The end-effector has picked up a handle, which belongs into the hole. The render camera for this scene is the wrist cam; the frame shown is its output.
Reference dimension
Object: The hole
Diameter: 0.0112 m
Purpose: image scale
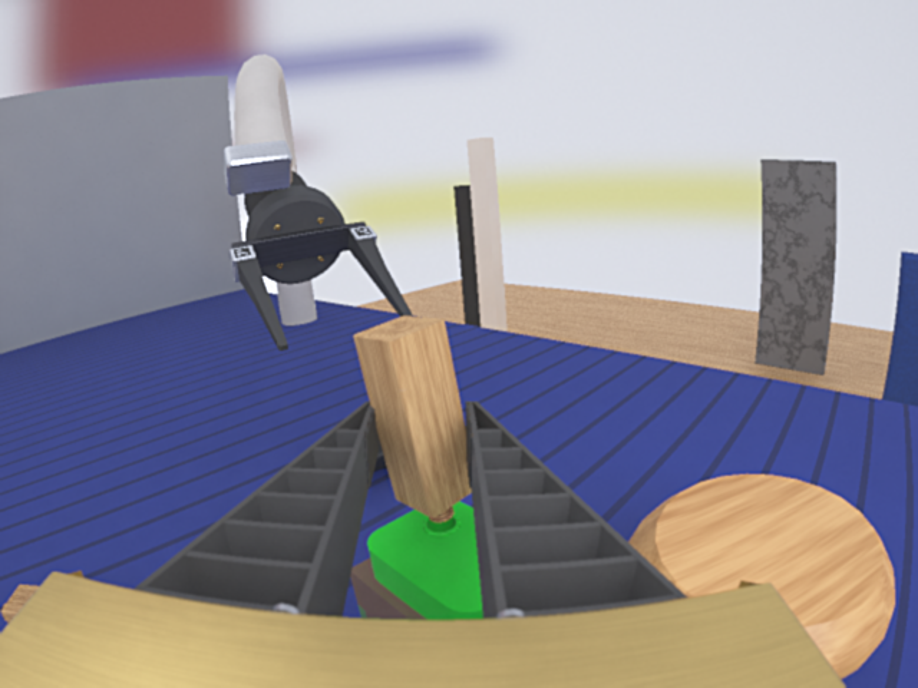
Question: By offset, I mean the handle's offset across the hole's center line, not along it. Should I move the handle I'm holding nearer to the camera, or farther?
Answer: I should move it nearer.

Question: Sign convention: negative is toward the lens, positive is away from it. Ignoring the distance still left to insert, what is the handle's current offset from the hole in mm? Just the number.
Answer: 2.5
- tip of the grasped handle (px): (441, 515)
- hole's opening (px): (441, 523)
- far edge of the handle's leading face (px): (440, 507)
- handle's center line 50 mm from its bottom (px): (412, 394)
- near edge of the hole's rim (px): (442, 531)
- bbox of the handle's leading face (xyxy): [428, 507, 453, 522]
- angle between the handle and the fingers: 90°
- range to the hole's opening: 19.4 cm
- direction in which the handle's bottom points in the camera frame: [0.18, 0.94, 0.28]
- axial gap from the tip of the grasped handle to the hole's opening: 1.9 mm
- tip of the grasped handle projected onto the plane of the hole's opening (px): (441, 519)
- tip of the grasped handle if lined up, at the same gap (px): (440, 519)
